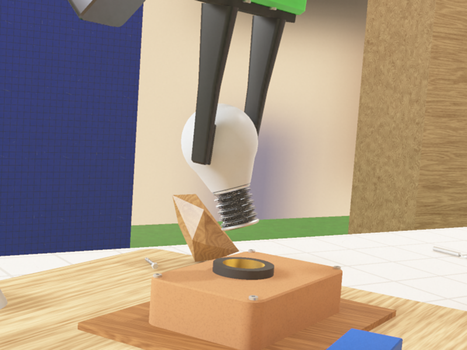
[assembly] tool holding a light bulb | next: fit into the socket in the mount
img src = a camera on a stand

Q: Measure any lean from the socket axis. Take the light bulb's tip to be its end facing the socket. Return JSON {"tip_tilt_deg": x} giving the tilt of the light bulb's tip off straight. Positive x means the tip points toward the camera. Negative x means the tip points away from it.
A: {"tip_tilt_deg": 4}
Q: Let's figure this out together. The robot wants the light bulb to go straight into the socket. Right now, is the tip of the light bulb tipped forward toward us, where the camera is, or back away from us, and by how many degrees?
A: Forward toward us, 4 degrees.
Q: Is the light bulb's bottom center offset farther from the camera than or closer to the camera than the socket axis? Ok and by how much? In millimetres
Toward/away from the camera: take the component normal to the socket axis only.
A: Can't tell exactly from this view: probably between 9.0 mm closer and 4.0 mm farther. A closer look or another angle would help.
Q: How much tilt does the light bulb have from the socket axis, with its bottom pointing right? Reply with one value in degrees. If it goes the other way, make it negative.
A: 18
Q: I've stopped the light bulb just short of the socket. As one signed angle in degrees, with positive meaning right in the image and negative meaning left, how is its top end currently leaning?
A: -18°
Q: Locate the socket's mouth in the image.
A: (243, 263)
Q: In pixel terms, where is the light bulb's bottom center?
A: (240, 226)
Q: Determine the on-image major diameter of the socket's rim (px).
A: 42 px
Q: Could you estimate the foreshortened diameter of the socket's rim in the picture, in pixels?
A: 9 px
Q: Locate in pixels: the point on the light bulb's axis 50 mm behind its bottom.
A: (221, 151)
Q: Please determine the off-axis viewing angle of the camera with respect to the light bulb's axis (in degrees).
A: 85°
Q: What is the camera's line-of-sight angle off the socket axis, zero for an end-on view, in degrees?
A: 77°
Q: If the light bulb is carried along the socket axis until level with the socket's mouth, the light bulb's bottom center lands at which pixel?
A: (238, 262)
